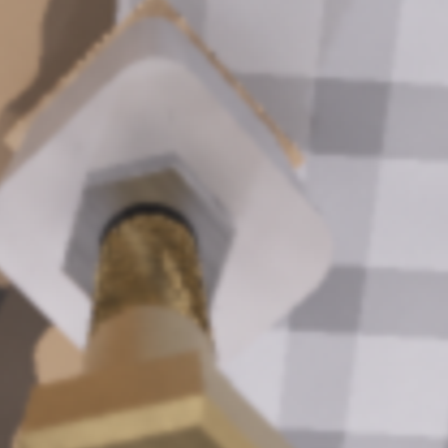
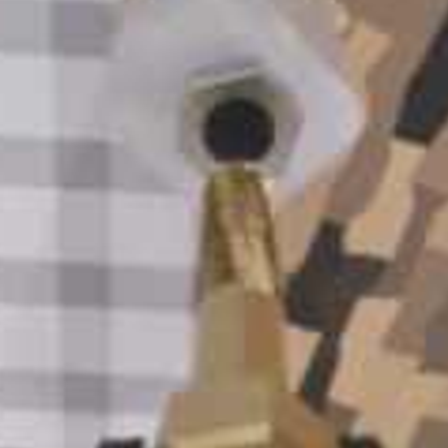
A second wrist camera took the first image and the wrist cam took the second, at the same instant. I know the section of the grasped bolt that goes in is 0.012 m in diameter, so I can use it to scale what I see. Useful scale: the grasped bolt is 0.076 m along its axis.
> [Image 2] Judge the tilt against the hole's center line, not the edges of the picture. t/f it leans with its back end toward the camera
false
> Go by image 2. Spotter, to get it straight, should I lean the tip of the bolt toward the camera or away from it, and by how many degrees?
Away from the camera, 2°
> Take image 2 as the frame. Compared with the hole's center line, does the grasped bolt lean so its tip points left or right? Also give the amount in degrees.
0°
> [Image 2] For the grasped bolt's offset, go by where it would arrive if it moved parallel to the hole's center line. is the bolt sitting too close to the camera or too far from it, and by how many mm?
too far from the camera, 3.5 mm
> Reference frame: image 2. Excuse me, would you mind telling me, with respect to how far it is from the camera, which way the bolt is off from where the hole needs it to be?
Too far from the camera
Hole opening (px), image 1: [148, 251]
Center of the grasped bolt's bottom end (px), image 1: [149, 264]
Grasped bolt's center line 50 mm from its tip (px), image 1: [149, 413]
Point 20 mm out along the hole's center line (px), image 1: [148, 295]
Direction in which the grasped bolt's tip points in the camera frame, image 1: [0.00, -0.35, 0.94]
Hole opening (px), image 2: [238, 133]
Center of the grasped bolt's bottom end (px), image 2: [238, 193]
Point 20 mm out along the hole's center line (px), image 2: [238, 176]
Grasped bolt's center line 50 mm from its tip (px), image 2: [239, 365]
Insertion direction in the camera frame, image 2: [-0.03, -0.47, 0.88]
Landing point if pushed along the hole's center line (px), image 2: [238, 151]
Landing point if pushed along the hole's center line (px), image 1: [149, 226]
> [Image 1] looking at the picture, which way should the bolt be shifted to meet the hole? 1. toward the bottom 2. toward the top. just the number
1
